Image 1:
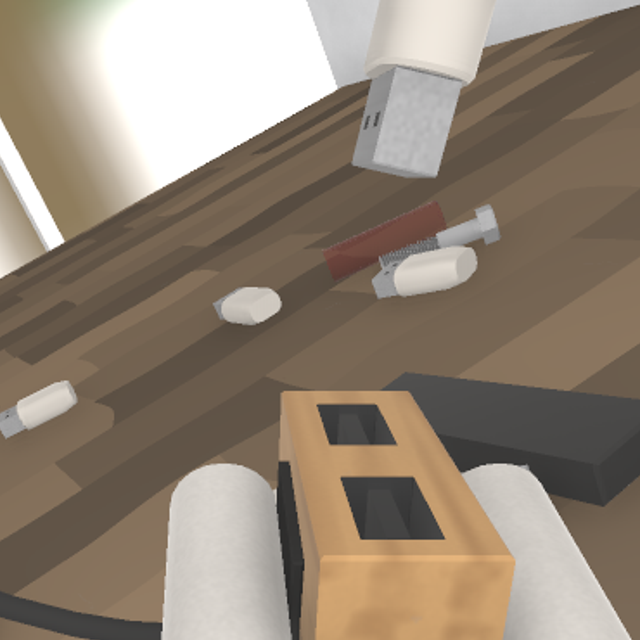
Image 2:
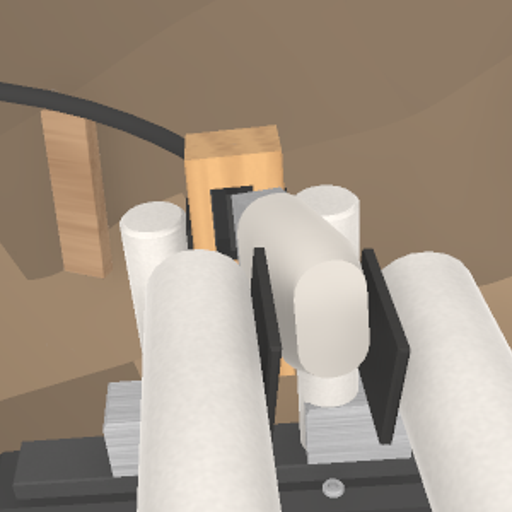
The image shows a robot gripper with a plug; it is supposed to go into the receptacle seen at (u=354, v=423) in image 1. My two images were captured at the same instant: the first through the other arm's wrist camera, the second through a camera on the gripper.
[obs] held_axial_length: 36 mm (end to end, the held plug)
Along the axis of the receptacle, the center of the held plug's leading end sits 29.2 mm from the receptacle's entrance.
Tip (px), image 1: (391, 170)
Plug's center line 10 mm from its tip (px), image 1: (413, 83)
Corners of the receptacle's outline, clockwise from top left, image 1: (316, 404), (376, 404), (398, 445), (329, 445)
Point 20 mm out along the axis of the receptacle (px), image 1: (366, 263)
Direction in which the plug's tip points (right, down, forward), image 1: [-0.20, 0.92, 0.34]
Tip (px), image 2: (259, 235)
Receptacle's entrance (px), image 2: (234, 224)
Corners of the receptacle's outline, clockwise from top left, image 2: (209, 189), (253, 185), (258, 257), (217, 261)
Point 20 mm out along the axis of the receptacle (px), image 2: (237, 270)
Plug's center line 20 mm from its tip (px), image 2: (295, 277)
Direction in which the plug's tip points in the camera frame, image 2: [-0.14, -0.36, 0.92]
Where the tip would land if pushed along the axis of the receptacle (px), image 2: (251, 171)
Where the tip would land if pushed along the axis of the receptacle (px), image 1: (372, 397)

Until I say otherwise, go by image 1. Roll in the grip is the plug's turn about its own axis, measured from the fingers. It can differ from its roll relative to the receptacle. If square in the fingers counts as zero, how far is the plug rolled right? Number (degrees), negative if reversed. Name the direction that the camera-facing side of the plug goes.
8.2

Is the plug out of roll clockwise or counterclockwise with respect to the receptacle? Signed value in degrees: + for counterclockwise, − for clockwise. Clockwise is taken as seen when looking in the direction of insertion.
0.4

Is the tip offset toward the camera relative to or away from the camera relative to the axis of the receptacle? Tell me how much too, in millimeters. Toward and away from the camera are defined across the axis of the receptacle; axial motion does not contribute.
Away, 10.9 mm

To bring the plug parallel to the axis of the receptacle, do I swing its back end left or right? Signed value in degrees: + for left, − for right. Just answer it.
10.4

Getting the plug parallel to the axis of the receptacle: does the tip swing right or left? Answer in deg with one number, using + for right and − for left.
10.4

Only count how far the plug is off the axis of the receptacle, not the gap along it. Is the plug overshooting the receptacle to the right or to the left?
right

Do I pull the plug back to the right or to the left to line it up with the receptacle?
left

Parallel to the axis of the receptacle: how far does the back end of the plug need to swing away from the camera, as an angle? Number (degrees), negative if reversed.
-8.0

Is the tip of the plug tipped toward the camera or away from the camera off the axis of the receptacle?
Toward
